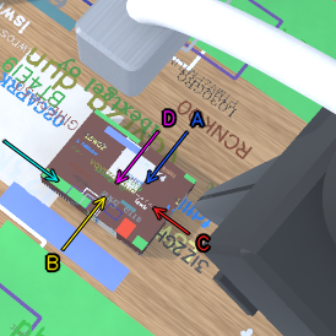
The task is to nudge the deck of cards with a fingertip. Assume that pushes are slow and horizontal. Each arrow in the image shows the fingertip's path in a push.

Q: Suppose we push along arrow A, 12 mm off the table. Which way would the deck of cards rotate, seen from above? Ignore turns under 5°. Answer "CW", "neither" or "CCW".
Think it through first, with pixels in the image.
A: The push goes from (186, 132) to (147, 182).
In the image, it goes mostly down.
The center of mass is at (117, 181).
The push's line passes right of the center of mass.
Pushing down, right of the center of mass, turns it clockwise.
Answer: CW
